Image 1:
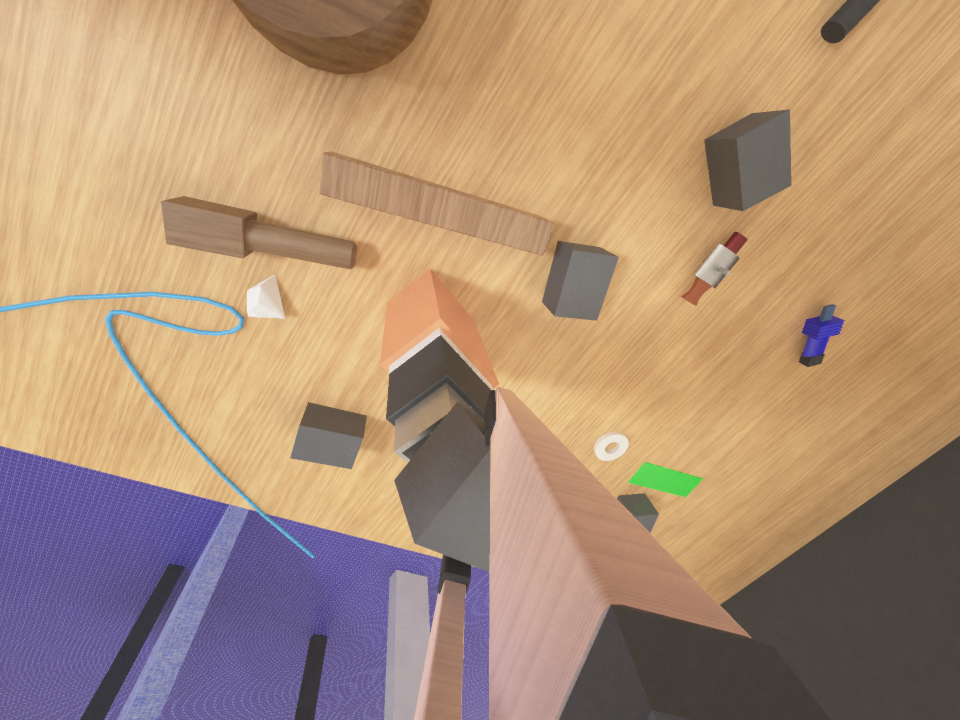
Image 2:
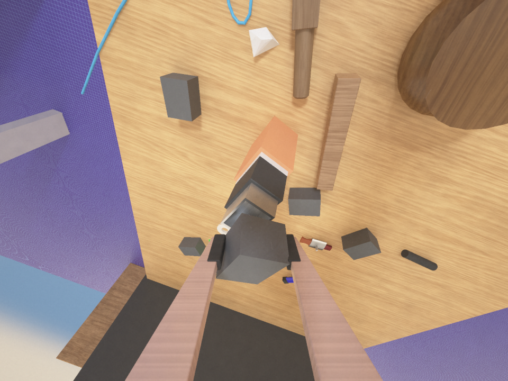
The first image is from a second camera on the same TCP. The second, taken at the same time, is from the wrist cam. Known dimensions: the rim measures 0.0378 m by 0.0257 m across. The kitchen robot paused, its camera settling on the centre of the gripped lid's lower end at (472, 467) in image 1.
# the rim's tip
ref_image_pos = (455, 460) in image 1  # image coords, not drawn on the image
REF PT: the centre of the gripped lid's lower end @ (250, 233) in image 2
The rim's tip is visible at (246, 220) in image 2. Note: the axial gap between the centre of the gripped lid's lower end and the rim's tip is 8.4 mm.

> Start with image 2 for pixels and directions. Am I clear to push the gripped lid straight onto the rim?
No. Swing the gripped lid's rear end 15 degrees left and 7 degrees toward the camera, pivoting on its leading end. Twist it 8 degrees clockwise, as seen from its rear end. Shift the gripped lid 6 mm left and 2 mm toward the camera. Then push it straight on.
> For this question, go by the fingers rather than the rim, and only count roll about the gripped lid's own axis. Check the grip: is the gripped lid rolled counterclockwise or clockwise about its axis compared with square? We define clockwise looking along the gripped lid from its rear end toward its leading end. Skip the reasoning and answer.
Clockwise
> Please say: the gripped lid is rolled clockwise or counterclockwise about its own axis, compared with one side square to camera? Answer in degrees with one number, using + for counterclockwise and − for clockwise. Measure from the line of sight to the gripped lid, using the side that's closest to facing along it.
-24
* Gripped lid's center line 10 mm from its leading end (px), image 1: (484, 485)
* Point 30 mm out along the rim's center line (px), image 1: (467, 532)
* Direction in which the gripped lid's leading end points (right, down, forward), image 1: [-0.39, -0.32, 0.86]
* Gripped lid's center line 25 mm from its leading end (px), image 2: (249, 268)
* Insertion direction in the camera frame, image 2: [0.22, -0.62, 0.76]
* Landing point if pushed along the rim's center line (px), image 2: (253, 224)
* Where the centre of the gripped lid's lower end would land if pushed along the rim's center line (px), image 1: (469, 450)
